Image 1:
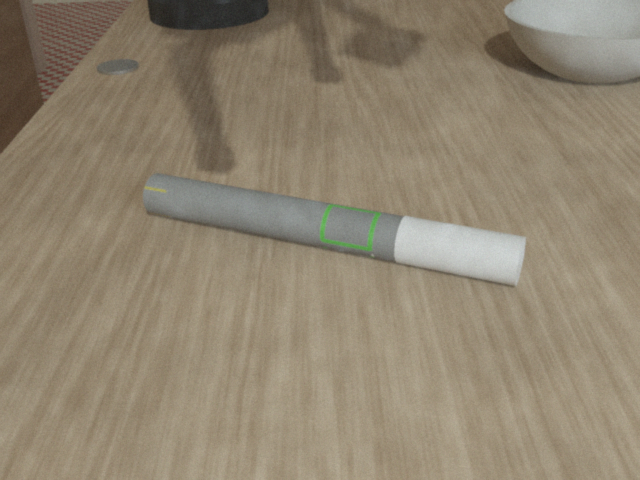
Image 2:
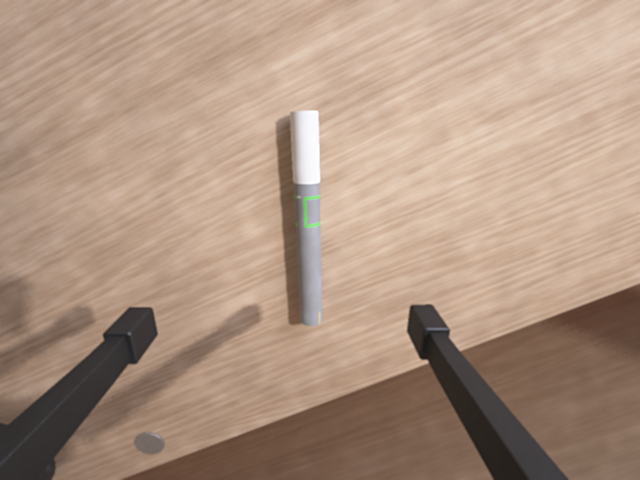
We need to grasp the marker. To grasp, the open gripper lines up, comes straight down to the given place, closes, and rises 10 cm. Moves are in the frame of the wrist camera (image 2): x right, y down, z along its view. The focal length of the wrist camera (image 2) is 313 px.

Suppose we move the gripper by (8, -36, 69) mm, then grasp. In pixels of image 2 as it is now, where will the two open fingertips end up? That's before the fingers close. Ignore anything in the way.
(228, 231) and (388, 231)

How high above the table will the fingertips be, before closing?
20 mm

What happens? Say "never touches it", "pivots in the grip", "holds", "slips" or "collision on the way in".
never touches it
